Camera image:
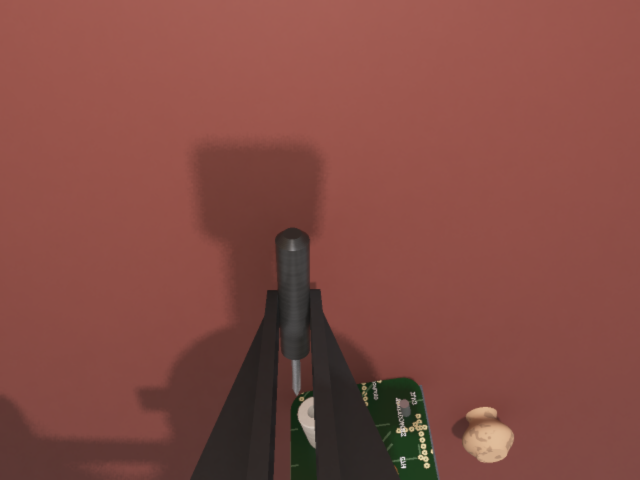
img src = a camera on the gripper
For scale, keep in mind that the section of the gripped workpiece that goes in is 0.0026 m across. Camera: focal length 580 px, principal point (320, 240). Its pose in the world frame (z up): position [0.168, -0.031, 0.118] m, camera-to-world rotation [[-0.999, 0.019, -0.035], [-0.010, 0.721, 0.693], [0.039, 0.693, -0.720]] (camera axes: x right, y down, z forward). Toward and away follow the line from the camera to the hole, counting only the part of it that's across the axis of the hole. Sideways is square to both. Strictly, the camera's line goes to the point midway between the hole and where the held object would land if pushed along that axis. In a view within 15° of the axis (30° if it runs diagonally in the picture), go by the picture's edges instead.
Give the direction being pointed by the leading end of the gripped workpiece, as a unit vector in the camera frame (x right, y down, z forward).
[-0.01, 0.77, 0.64]

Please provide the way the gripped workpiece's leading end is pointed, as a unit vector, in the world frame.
[0.00, 1.00, 0.07]

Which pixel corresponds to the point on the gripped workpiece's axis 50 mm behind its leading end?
(293, 284)

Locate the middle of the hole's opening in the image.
(314, 411)

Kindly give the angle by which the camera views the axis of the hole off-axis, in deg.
32 degrees

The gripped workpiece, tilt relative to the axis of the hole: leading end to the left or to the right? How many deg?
left, 13 degrees

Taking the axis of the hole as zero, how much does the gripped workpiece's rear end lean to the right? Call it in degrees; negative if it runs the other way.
13

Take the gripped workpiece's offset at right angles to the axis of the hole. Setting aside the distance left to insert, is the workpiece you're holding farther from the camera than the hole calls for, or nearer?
Farther

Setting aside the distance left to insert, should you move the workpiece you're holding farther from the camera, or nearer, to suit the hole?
Nearer

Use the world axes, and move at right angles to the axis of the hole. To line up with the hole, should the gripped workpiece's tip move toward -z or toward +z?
+z

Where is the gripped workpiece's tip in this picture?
(296, 395)

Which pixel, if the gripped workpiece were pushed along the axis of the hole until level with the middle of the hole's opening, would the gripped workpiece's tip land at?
(302, 407)

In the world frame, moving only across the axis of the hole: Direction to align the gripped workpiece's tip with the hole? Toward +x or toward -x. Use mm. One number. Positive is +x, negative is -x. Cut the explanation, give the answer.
-4

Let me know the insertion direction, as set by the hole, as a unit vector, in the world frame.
[-0.22, 0.98, 0.00]
